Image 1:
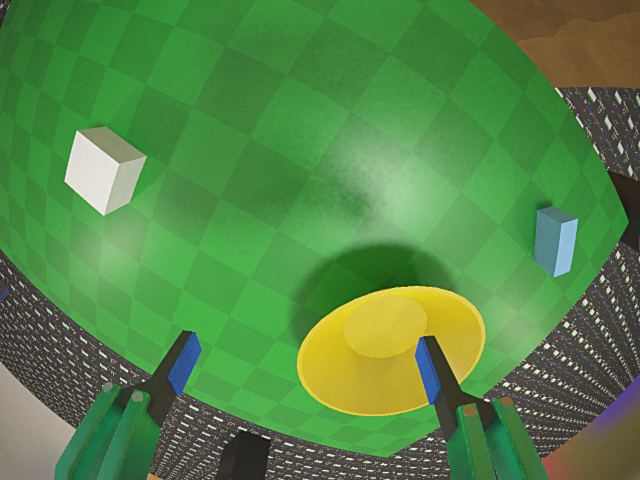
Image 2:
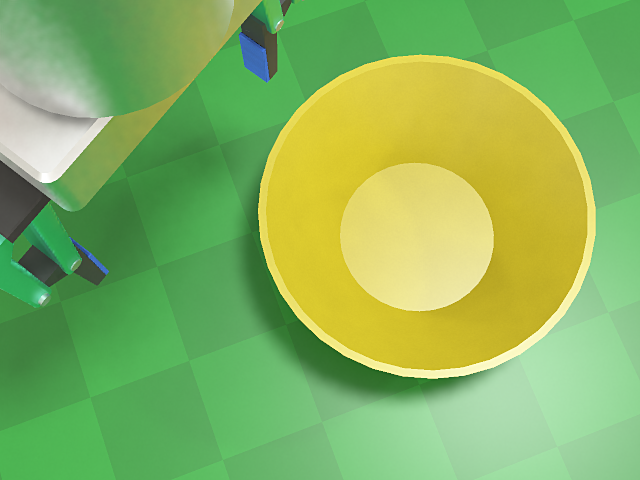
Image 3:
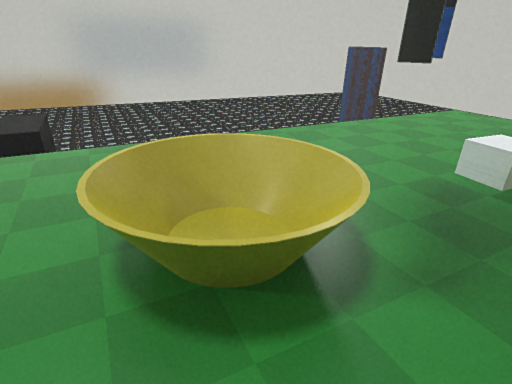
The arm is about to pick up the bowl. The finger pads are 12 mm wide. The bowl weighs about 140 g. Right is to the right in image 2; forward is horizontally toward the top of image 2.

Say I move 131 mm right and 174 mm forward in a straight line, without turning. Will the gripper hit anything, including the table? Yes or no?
No
